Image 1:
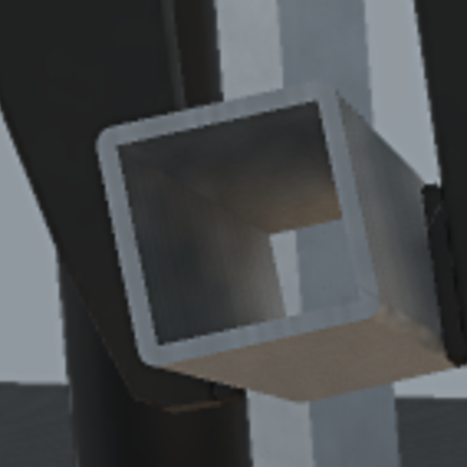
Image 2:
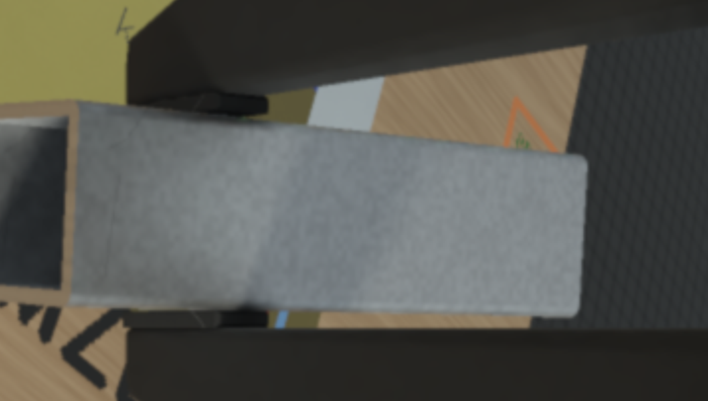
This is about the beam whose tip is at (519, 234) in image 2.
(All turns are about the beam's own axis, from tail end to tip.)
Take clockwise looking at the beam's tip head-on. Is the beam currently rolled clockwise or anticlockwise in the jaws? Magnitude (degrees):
anticlockwise, 4°
